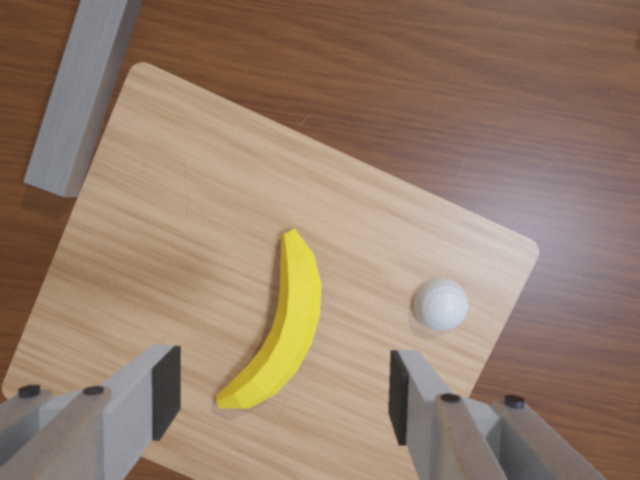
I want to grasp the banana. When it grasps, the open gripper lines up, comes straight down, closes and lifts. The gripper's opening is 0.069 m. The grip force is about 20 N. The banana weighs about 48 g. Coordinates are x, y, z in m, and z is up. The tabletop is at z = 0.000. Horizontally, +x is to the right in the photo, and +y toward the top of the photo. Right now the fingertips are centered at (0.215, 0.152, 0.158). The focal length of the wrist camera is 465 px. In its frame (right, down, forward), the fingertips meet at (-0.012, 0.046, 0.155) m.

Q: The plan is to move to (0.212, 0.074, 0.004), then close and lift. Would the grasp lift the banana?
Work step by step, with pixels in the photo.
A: Open fingertips: (247, 403) and (349, 405)
Their height above the table: 0.004 m
Way in: a finger hits the banana at (242, 397).
Answer: No

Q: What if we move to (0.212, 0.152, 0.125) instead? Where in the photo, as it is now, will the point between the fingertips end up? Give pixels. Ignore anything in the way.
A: (284, 347)

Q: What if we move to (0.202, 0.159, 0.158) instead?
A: (245, 361)

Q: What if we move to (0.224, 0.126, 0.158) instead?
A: (310, 455)

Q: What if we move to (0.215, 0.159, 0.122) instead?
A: (291, 328)

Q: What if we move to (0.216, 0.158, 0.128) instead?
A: (293, 337)

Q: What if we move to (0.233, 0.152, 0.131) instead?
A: (334, 352)

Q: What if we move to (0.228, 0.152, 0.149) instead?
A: (322, 369)

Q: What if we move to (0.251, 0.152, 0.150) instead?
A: (388, 370)
